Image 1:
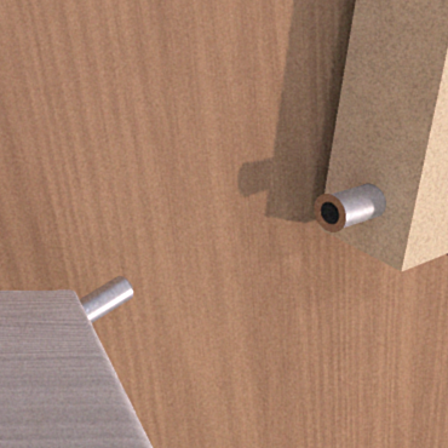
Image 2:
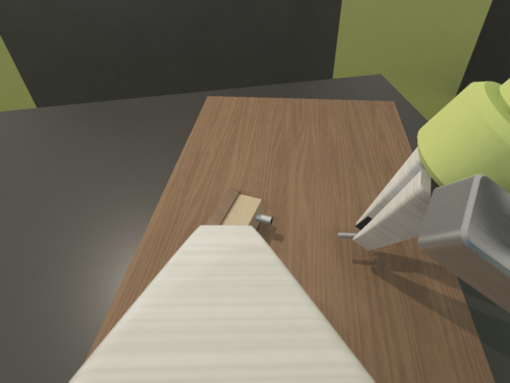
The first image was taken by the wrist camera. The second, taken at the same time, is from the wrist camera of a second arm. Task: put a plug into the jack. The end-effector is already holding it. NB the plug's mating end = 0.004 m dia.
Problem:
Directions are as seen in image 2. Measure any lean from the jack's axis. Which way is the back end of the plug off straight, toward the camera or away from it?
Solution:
Away from the camera, by 7.5°.

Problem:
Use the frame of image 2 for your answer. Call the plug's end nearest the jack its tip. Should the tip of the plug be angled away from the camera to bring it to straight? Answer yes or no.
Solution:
yes

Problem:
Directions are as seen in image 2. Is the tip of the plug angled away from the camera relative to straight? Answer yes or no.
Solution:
no

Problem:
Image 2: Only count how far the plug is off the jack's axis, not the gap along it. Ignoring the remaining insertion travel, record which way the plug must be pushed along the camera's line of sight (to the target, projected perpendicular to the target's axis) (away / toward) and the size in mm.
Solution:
Away, 5.8 mm

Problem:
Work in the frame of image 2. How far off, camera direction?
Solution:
5.8 mm too close to the camera.

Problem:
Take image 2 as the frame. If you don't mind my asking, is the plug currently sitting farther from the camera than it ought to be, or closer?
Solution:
closer

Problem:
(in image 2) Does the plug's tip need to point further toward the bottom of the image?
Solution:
No

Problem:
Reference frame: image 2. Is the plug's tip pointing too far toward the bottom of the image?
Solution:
Yes

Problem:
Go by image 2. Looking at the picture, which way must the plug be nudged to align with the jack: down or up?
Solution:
Down

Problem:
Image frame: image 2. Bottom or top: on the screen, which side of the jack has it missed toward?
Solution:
top

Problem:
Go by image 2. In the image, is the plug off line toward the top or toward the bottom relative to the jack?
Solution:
Toward the top
